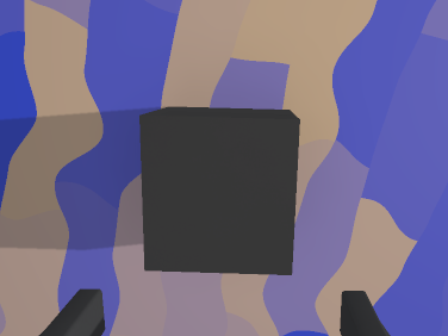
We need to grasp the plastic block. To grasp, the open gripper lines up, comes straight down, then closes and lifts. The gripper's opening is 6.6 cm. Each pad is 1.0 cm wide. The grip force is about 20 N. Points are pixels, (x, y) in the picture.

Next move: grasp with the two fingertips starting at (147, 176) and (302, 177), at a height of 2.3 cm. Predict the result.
It's held firmly, and lifts cleanly.
